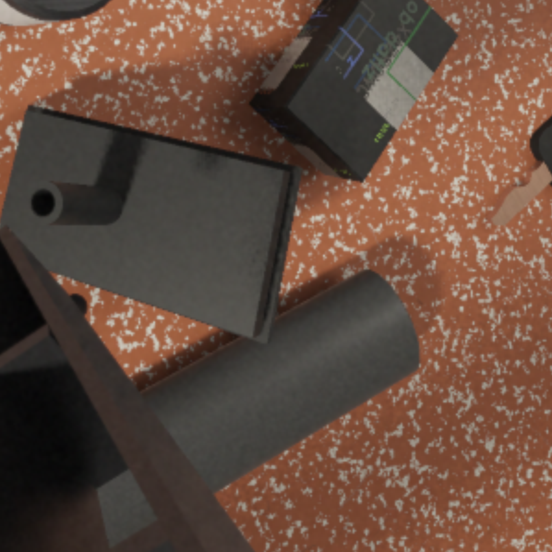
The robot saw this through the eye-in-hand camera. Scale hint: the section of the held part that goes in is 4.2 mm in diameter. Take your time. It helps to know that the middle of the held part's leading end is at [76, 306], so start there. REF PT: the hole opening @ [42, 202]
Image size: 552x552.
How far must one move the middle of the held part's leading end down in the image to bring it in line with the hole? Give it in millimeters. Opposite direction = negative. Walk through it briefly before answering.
Tip at [76, 306], hole at [42, 202]
Gap along the axis ≈ 15.5 mm
Pushed straight in, it lands at [107, 299]
Its miss has a component of 101.1 px down in the image
Scale that way ≈ 5.52 px/mm
Offset = 101.1 / 5.52 = 18.3 mm
Answer: -18.3
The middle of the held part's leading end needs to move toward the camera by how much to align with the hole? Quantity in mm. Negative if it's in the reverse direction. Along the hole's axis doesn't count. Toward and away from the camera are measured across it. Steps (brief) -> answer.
Tip at [76, 306], hole at [42, 202]
Gap along the axis ≈ 15.5 mm
Pushed straight in, it lands at [107, 299]
Its miss has a component of 56.3 px toward the camera
Scale that way ≈ 4.89 px/mm
Offset = 56.3 / 4.89 = 11.5 mm
Answer: -11.5
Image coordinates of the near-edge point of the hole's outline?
[54, 201]
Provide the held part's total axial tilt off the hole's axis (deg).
4°
